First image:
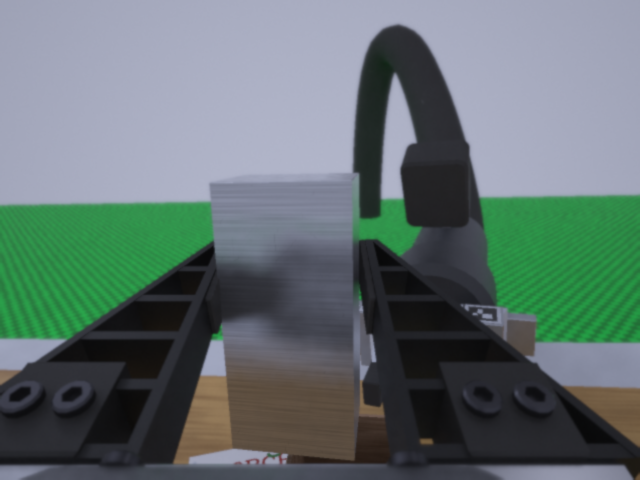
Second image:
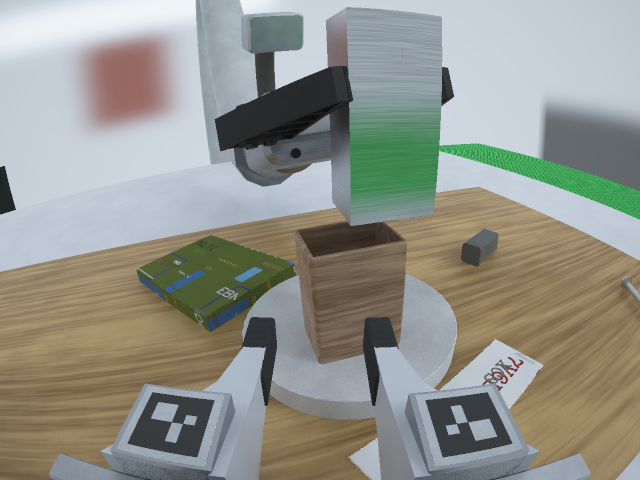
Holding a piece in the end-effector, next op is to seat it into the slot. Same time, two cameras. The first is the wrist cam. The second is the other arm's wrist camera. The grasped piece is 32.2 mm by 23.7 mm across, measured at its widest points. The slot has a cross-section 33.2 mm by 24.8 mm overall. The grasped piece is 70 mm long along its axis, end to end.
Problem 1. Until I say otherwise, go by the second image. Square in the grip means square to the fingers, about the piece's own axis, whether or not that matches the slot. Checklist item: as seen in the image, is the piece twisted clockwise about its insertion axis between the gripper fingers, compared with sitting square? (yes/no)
Yes
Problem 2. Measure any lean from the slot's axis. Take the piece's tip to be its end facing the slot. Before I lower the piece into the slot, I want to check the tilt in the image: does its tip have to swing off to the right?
Yes
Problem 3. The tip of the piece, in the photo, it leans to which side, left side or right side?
left
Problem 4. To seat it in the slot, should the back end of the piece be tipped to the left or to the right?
left
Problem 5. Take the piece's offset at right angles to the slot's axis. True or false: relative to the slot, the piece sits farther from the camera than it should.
True
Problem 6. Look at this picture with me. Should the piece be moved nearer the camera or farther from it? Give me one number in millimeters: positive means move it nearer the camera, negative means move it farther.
+7 mm
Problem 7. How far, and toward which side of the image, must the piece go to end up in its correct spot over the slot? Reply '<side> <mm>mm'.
left 13mm
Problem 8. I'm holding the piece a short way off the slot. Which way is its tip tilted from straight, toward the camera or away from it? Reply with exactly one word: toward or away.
away
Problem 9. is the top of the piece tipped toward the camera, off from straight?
yes
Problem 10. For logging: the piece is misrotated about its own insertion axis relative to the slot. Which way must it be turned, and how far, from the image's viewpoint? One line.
counterclockwise 2 degrees
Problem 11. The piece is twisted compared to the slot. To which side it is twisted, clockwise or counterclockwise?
Clockwise
